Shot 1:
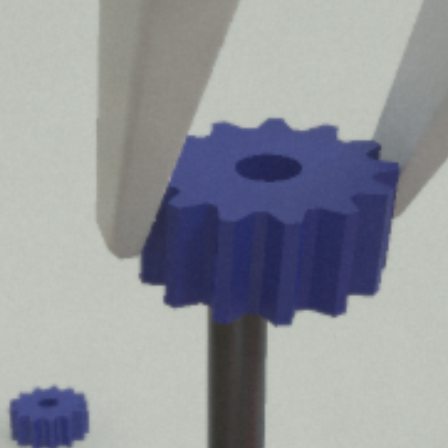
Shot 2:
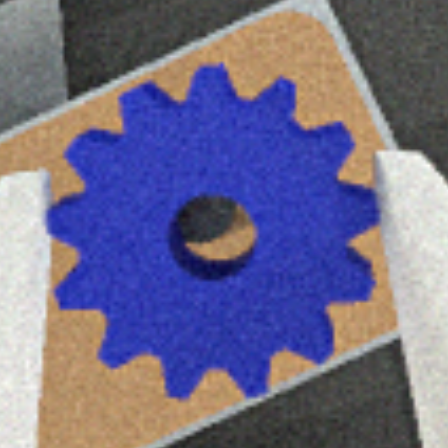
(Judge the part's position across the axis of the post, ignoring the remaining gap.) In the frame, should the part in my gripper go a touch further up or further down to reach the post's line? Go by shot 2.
up
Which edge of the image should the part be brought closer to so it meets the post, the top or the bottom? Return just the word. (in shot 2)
top
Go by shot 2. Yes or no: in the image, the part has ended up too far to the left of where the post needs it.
No
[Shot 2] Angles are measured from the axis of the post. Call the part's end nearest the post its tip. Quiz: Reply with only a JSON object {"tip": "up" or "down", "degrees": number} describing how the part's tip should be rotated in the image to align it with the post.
{"tip": "down", "degrees": 6}
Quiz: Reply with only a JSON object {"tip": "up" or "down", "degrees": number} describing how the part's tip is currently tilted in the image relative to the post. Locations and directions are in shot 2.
{"tip": "up", "degrees": 6}
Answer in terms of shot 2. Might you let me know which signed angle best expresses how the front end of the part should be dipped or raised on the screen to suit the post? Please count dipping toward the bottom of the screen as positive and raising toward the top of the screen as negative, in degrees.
+6°
